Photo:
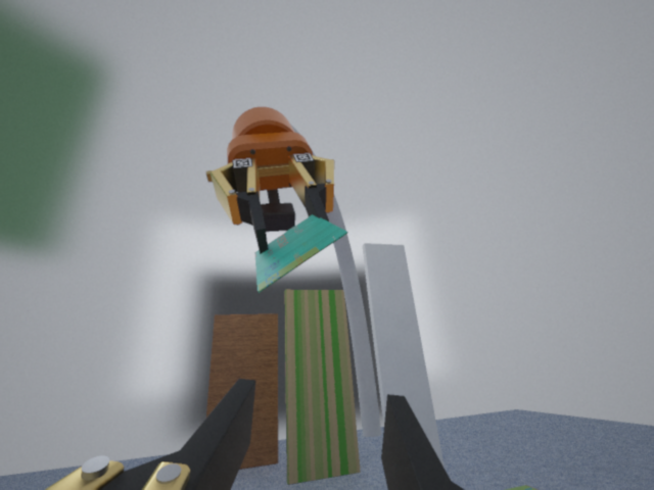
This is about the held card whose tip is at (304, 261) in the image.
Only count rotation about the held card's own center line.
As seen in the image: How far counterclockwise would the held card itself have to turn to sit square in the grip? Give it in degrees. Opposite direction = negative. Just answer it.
-25.4
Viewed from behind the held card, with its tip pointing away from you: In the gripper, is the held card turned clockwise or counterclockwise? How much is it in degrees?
Clockwise, 25.4°
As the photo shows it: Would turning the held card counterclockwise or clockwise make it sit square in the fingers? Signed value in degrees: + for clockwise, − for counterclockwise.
25.4
